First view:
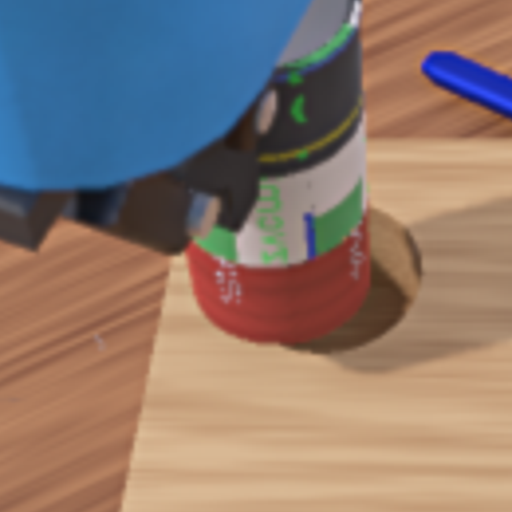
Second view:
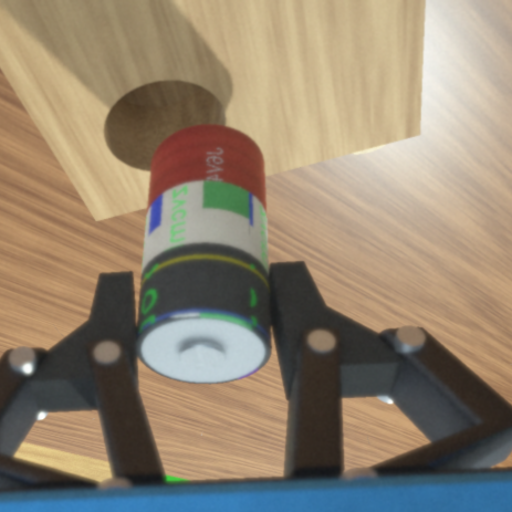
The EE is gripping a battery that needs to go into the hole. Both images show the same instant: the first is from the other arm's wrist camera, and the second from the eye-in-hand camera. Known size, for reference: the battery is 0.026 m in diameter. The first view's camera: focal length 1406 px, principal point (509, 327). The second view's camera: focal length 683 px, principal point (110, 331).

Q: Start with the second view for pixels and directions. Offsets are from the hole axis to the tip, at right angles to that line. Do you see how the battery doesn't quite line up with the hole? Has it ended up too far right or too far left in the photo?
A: It's ended up too far right.
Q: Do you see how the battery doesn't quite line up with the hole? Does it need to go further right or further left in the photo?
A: It needs to go further left.
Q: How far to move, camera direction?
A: 3 mm toward the camera.
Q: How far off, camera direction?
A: 3 mm too far from the camera.
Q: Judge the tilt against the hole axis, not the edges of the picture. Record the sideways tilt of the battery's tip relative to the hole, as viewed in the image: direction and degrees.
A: Right, 7°
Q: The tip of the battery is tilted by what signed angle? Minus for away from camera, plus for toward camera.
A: -5°
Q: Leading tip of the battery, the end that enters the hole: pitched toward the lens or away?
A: Away
